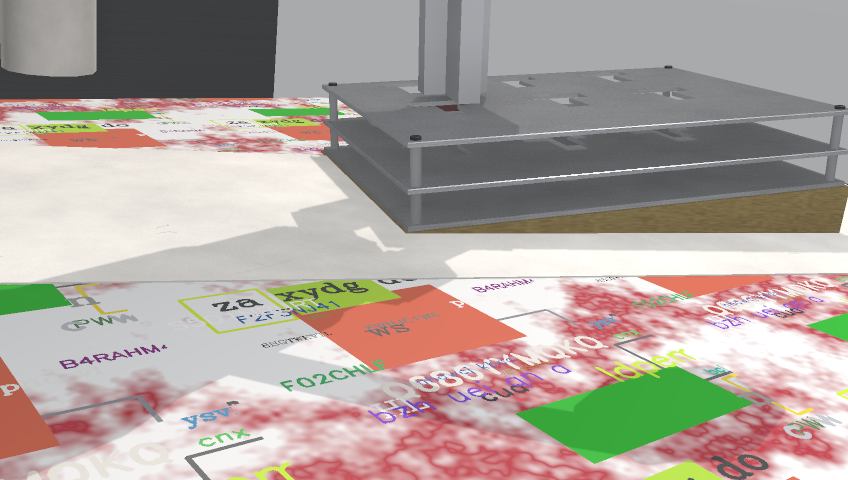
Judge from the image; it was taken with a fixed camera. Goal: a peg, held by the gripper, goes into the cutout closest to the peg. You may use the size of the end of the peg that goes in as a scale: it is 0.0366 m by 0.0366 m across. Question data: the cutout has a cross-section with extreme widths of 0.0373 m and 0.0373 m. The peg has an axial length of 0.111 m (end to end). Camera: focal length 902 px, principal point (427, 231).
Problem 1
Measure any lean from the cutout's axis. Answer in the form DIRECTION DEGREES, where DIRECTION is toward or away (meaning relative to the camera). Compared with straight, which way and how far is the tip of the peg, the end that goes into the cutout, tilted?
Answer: away 3

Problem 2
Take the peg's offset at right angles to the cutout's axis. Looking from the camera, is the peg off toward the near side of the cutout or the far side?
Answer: Far side

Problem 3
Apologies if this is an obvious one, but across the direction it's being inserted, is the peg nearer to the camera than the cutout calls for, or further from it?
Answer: further

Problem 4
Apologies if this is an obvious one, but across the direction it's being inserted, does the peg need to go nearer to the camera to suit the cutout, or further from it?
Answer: nearer

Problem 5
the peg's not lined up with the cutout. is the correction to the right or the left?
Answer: to the left

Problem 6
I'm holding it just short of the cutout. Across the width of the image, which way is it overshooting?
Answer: To the right.

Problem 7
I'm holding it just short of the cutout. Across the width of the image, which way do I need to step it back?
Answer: To the left.
